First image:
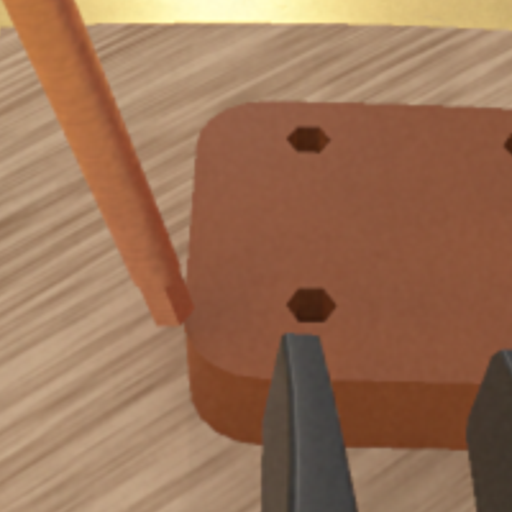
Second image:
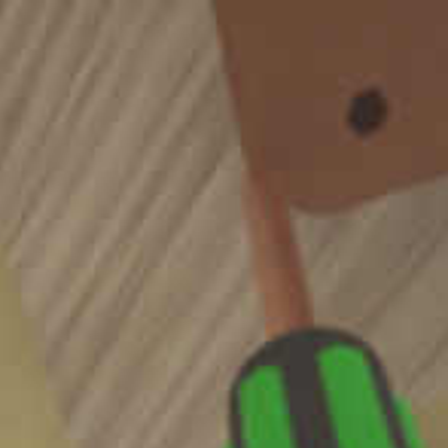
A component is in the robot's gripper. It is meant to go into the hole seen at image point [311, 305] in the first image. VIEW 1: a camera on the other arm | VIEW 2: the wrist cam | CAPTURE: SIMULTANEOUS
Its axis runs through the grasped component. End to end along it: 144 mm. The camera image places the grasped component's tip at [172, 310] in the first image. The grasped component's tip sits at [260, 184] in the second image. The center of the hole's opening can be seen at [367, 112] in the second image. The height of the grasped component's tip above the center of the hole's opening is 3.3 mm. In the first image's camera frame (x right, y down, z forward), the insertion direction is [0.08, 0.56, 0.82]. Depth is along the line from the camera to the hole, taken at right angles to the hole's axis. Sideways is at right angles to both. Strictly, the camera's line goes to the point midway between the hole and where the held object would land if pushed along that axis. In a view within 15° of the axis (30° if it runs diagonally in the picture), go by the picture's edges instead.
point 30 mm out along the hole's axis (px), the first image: [319, 150]
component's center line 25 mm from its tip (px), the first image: [125, 201]
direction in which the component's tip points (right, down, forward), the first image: [0.25, 0.46, 0.85]
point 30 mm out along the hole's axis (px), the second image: [429, 137]
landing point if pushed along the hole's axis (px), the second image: [256, 180]
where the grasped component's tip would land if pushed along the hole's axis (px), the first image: [173, 325]
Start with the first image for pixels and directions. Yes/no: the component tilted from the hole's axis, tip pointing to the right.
yes
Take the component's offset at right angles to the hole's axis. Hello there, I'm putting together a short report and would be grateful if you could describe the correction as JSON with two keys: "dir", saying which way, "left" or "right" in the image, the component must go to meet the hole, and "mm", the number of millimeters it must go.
{"dir": "right", "mm": 19.6}
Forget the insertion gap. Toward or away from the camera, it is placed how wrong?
Too much toward the camera
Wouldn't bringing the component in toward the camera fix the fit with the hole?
No
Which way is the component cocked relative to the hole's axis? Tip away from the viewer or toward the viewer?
away
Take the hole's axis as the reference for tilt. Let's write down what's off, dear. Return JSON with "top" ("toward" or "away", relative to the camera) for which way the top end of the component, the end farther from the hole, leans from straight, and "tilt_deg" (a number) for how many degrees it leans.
{"top": "toward", "tilt_deg": 7}
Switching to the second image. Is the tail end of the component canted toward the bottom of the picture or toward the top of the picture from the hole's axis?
down
